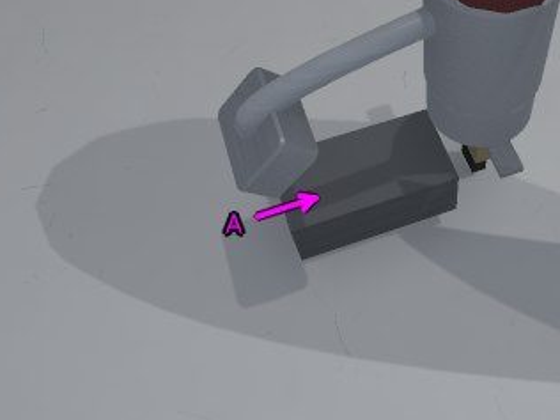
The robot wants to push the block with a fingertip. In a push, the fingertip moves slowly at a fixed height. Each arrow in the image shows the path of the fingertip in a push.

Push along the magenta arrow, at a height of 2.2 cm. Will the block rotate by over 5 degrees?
No.
